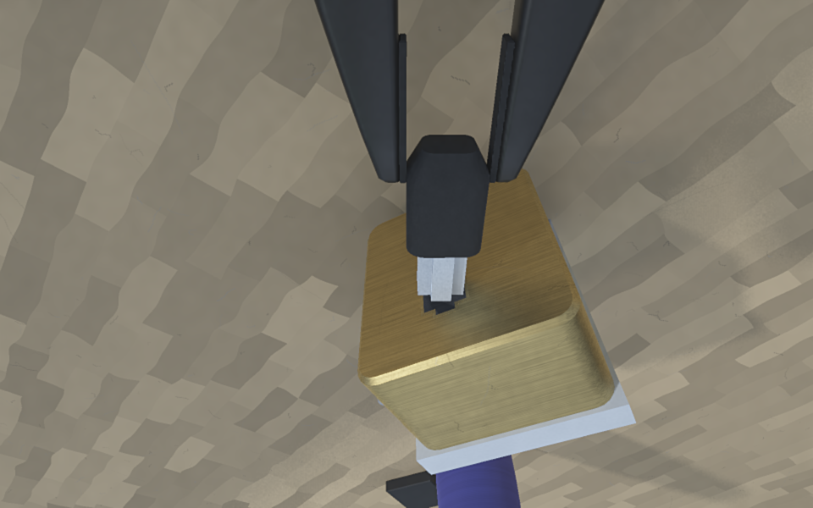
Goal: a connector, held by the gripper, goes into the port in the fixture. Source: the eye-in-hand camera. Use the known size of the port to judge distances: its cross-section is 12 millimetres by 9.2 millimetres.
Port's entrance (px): (443, 296)
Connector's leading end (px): (439, 286)
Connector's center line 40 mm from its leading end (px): (448, 146)
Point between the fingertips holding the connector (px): (446, 177)
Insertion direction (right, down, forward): [0.46, 0.68, 0.57]
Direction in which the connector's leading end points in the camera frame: [0.00, 0.78, 0.63]
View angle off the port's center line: 48 deg
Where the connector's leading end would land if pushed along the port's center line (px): (443, 293)
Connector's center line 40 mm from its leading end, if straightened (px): (361, 167)

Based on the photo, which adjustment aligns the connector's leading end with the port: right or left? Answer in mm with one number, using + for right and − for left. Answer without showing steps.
-0.4

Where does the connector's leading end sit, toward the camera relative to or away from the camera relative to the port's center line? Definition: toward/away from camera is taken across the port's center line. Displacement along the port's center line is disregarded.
Away

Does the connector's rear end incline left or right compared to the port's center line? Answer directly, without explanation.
Right

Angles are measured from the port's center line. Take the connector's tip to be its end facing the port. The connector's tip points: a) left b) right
a
